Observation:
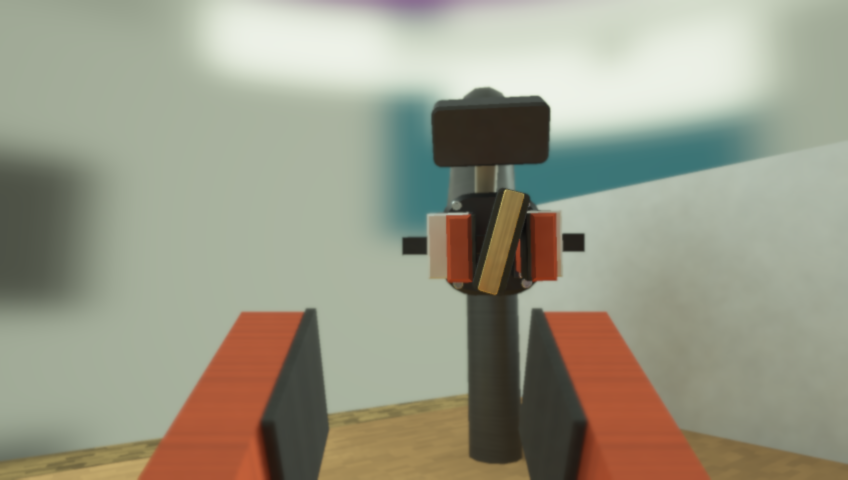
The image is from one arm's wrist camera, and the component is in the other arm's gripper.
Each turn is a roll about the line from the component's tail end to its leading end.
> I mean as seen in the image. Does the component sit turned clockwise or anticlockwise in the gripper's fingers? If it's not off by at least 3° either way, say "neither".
Clockwise
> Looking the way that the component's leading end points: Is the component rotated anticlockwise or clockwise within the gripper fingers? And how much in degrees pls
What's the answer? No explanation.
16° anticlockwise
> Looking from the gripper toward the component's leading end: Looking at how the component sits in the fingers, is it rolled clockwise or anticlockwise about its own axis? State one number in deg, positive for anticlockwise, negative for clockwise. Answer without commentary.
16
